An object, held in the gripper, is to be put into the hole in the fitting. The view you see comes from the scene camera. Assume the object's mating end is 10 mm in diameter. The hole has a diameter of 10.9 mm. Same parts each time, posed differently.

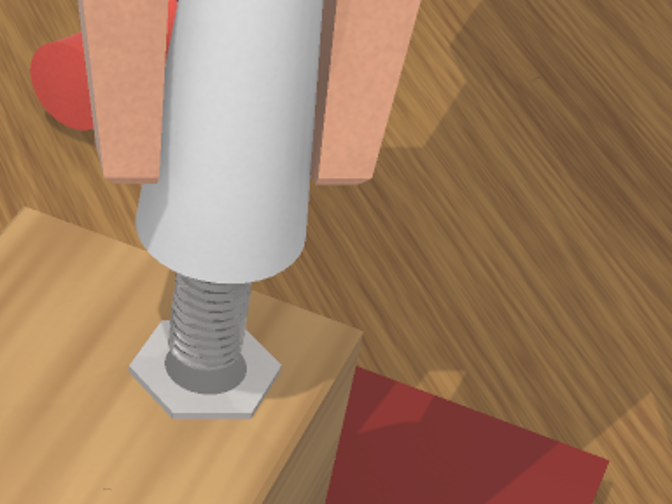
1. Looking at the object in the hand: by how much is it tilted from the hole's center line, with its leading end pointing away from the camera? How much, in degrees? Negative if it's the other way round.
0
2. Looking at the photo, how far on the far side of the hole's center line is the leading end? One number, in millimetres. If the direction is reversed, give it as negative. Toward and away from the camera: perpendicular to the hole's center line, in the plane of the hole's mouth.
1.4
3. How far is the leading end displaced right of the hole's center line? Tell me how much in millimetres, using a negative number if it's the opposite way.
-0.5
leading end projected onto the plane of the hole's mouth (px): (203, 357)
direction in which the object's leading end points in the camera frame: [-0.07, 0.67, 0.74]
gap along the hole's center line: 2.0 mm

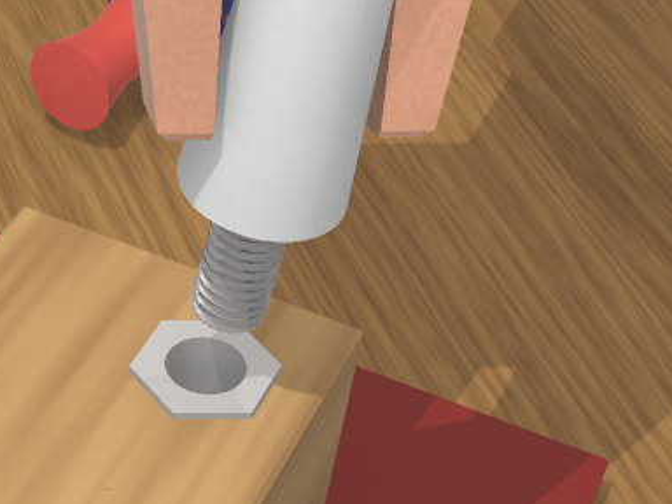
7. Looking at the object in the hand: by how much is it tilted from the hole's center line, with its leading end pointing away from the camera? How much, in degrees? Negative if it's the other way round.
-1
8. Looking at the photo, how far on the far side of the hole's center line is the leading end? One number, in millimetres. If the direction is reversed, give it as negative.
1.5
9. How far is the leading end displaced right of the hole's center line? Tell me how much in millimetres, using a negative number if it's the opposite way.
1.7
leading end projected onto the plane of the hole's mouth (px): (219, 359)
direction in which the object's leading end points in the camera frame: [-0.18, 0.66, 0.73]
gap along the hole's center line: 9.0 mm

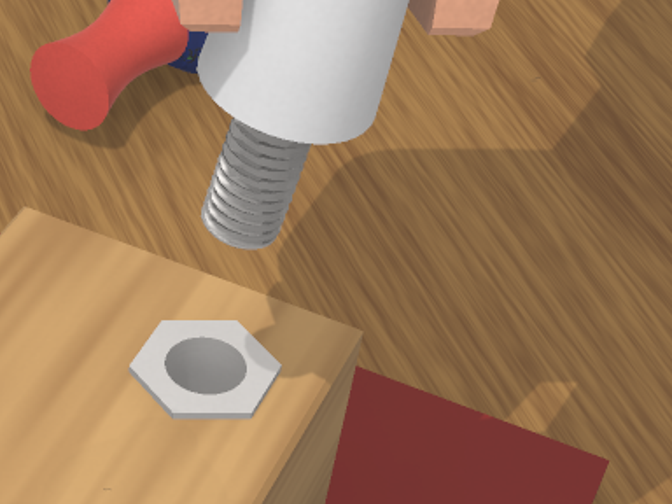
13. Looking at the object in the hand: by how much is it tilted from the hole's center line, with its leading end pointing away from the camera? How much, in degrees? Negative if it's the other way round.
-2
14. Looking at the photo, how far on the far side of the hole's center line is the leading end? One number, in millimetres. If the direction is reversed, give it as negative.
-0.6
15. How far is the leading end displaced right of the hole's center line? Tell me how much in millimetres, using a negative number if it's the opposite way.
1.7
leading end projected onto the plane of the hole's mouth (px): (218, 370)
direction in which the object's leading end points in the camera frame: [-0.23, 0.66, 0.71]
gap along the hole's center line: 24.6 mm

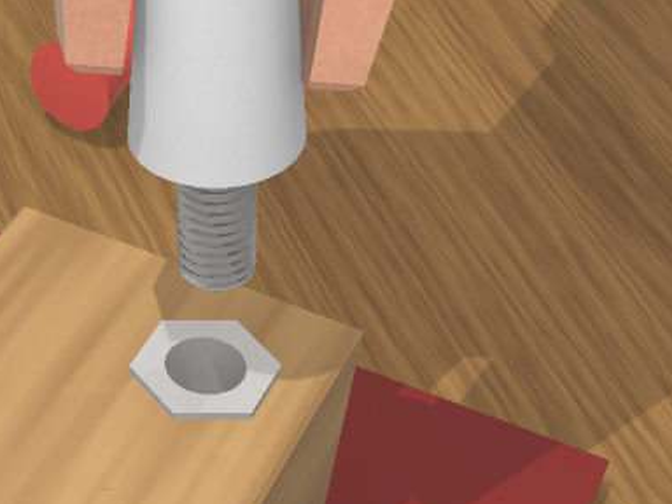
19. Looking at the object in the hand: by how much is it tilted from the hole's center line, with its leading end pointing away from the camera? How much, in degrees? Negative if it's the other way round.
-1
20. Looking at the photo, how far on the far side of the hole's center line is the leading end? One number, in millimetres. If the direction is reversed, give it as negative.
1.9
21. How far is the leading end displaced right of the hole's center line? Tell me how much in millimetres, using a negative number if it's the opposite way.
-0.2
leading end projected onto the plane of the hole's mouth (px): (205, 355)
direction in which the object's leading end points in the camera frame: [0.03, 0.68, 0.73]
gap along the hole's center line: 15.3 mm

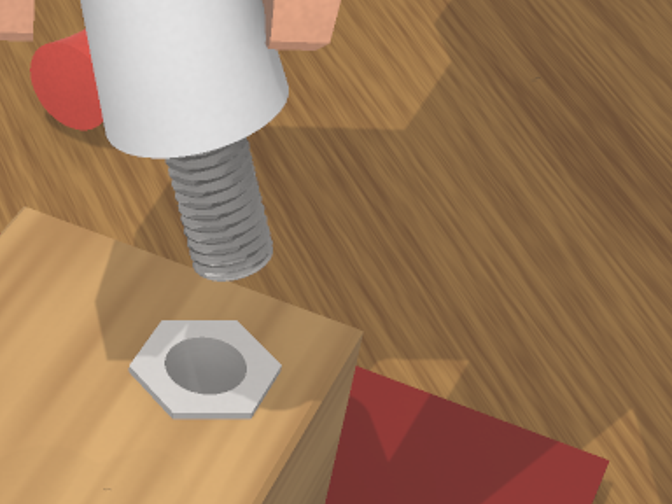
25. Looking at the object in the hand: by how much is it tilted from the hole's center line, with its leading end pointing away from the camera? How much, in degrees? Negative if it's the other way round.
-7
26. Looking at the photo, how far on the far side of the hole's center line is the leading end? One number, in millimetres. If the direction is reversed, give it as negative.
-6.7
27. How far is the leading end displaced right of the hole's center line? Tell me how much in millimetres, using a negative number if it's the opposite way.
1.7
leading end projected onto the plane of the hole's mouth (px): (213, 402)
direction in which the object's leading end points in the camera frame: [0.24, 0.75, 0.62]
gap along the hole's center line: 24.3 mm

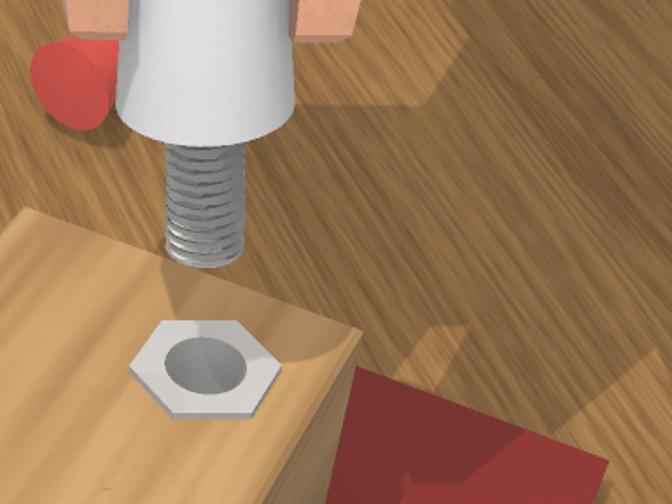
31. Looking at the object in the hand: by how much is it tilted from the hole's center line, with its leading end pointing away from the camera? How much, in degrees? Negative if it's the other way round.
-7
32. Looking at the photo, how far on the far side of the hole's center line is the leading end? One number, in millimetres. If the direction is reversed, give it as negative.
1.7
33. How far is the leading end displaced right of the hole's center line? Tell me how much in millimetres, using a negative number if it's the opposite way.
-2.0
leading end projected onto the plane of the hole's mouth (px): (191, 354)
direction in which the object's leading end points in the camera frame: [0.02, 0.76, 0.65]
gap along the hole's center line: 18.3 mm

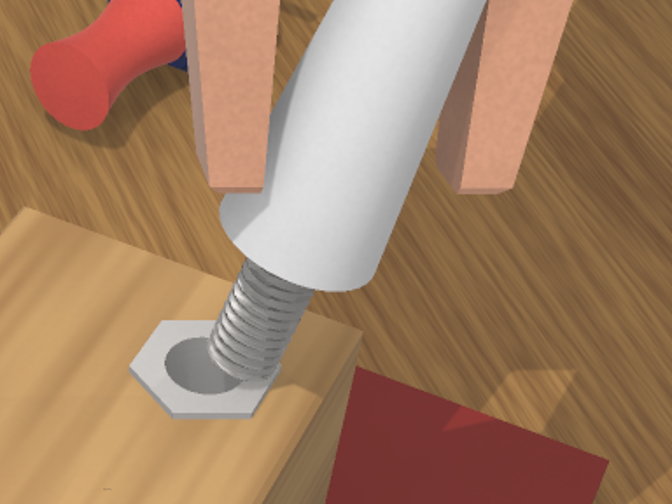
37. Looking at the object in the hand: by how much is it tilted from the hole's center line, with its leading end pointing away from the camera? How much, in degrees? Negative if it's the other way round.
-7
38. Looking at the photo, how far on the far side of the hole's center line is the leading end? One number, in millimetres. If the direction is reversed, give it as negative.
0.8
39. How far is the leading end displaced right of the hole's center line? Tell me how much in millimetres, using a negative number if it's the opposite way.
4.3
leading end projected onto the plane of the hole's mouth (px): (238, 366)
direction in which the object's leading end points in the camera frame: [-0.33, 0.70, 0.64]
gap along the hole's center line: 1.4 mm

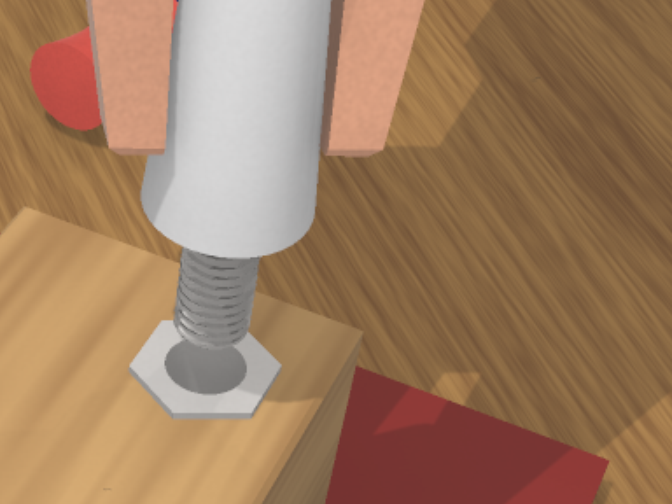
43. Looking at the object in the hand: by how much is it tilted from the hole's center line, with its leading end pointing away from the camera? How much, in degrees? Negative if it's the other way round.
0
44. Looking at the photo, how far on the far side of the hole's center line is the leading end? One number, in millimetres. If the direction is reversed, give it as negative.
0.0
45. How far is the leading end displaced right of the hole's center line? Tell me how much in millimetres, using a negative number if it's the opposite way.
0.0
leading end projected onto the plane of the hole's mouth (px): (205, 365)
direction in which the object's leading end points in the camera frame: [-0.07, 0.67, 0.74]
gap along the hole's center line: 7.3 mm
